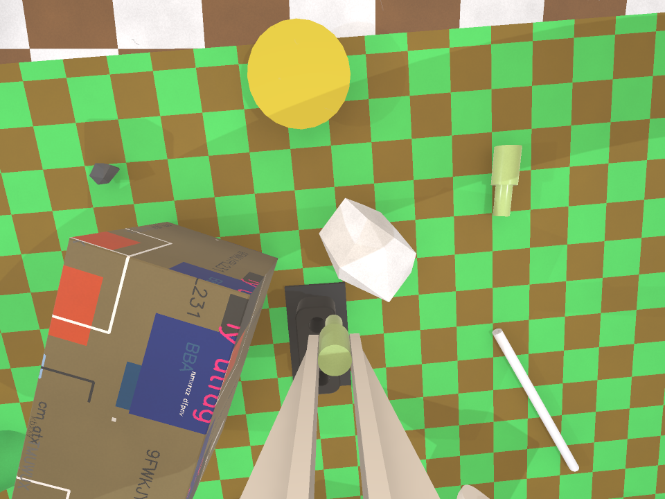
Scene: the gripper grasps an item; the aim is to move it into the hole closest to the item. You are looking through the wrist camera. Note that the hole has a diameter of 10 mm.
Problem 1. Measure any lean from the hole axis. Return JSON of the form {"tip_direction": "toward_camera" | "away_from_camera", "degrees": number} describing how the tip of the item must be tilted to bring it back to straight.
{"tip_direction": "away_from_camera", "degrees": 2}
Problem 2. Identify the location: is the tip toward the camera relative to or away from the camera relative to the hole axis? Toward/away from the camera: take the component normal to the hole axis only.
toward
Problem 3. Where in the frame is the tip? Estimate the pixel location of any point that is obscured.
[333, 322]
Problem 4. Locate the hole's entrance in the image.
[317, 325]
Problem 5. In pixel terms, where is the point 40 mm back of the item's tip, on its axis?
[334, 358]
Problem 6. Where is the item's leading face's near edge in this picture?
[333, 314]
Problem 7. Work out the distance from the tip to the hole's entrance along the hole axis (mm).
11.6 mm
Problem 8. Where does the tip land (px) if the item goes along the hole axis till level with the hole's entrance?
[333, 315]
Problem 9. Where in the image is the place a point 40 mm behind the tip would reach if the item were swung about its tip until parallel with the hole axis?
[336, 355]
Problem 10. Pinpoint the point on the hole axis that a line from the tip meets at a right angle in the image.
[316, 332]
